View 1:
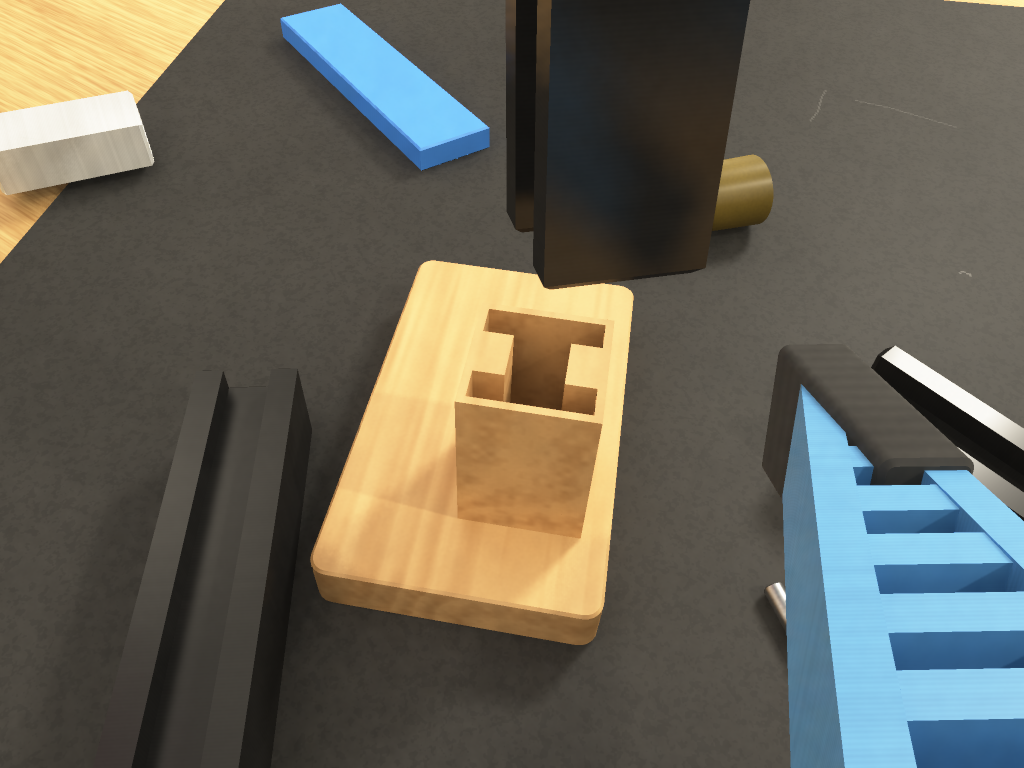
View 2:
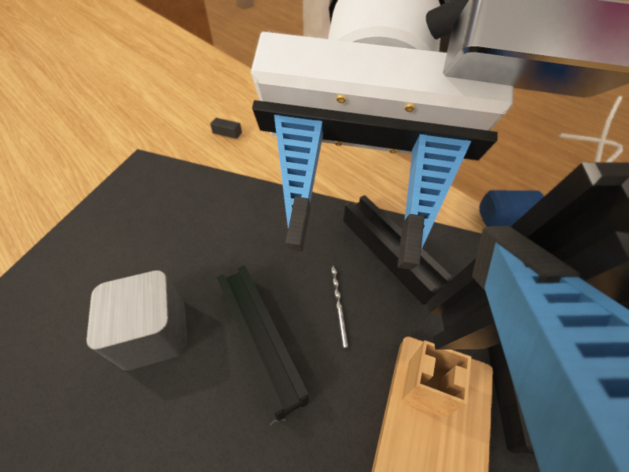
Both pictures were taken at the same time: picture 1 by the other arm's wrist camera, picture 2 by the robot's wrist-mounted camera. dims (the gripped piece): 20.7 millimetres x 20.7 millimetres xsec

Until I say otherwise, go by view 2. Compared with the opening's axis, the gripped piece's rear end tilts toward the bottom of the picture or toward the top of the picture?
Down

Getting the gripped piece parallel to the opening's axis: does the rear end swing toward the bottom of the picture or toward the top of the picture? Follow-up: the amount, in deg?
11° up

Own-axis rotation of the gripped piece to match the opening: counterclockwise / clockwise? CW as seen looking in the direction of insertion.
Clockwise

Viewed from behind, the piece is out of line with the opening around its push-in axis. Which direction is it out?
Counterclockwise

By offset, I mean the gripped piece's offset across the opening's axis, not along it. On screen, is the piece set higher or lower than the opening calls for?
higher

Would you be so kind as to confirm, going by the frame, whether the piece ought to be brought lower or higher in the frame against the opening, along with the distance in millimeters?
Lower, 10.2 mm
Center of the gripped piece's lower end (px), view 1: (599, 246)
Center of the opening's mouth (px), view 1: (538, 359)
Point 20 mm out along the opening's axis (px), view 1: (546, 268)
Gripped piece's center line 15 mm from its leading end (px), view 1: (607, 136)
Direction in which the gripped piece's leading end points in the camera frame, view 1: [0.00, 0.79, 0.61]
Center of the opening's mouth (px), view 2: (444, 370)
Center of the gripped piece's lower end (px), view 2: (453, 325)
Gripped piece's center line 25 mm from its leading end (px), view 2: (479, 310)
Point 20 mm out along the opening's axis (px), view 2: (458, 357)
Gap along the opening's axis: 31.9 mm
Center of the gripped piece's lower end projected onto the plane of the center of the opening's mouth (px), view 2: (432, 350)
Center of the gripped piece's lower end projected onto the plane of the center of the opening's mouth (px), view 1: (576, 401)
